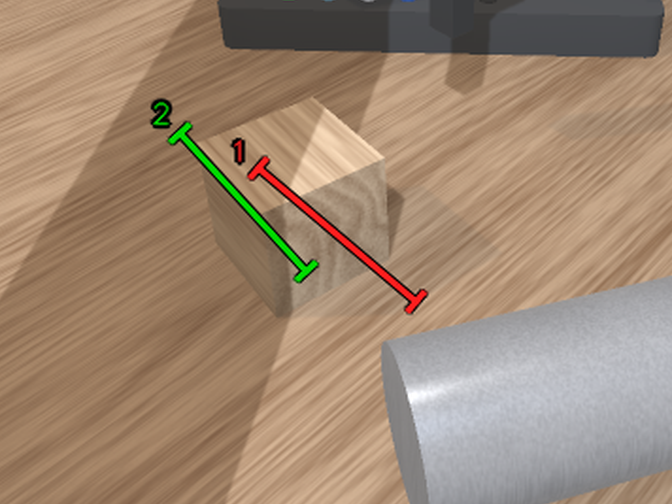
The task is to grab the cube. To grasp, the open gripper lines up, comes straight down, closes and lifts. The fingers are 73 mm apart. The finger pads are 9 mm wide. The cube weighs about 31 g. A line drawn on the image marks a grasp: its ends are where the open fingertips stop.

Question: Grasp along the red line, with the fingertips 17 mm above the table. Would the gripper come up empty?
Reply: No
